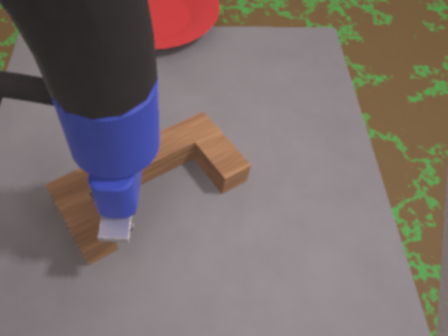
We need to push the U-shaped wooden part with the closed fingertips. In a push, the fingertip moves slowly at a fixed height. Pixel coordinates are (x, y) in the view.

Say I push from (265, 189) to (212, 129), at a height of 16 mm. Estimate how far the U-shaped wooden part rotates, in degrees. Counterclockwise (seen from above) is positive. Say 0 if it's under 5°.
27
